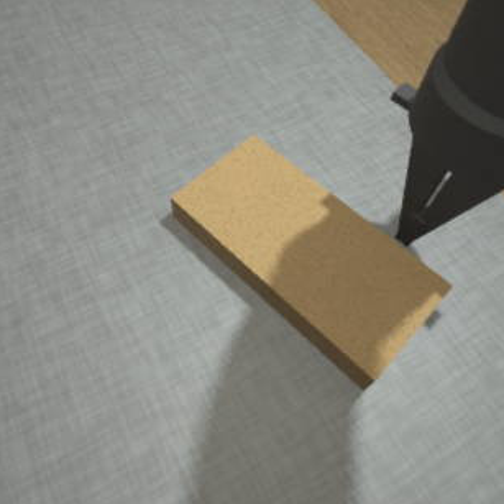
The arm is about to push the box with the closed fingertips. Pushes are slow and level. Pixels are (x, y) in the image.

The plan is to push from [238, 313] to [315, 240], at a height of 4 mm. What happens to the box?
It slides along with almost no turn.
